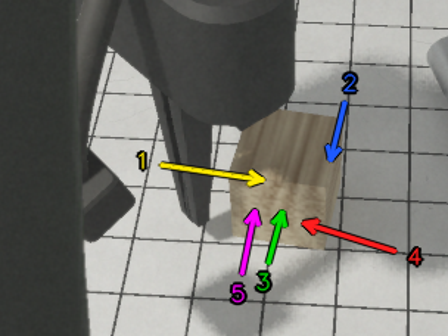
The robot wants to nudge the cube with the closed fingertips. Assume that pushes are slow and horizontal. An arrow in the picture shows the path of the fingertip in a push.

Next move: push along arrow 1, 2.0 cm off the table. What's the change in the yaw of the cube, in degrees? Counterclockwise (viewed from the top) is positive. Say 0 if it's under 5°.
0
